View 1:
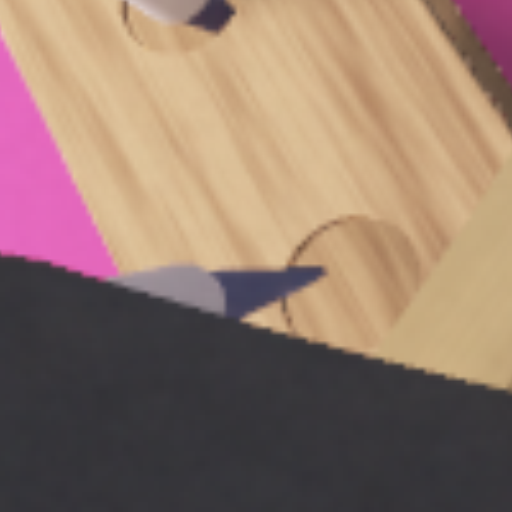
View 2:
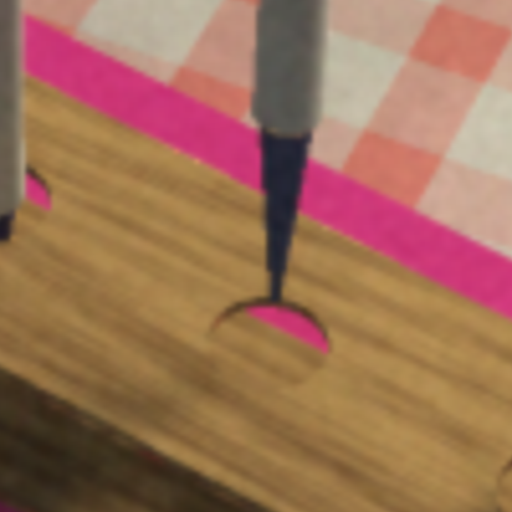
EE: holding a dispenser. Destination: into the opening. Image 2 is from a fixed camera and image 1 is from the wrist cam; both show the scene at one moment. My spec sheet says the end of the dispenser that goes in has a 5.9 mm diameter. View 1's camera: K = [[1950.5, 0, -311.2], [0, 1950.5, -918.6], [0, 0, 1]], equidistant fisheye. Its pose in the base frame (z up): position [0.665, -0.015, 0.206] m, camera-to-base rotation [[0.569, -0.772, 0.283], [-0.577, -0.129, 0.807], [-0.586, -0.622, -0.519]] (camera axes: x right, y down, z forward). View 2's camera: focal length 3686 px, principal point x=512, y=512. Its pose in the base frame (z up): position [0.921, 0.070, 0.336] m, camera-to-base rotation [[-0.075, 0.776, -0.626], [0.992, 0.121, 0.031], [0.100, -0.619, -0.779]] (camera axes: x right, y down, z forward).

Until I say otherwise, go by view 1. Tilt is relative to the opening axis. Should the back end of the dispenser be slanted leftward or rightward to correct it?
It should be slanted rightward.

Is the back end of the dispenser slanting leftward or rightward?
It slants leftward.

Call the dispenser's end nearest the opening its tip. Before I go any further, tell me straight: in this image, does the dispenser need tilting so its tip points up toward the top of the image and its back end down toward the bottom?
No
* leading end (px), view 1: x=320, y=272
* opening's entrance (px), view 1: x=349, y=285
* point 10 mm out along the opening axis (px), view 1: x=312, y=269
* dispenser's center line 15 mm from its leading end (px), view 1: x=233, y=295
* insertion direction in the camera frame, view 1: [0.59, 0.62, 0.52]
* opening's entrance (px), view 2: x=268, y=343
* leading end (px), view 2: x=274, y=300
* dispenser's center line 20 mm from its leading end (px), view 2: x=285, y=136
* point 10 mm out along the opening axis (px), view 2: x=272, y=282
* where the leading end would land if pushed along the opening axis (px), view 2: x=271, y=343
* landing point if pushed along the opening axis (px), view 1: x=347, y=283
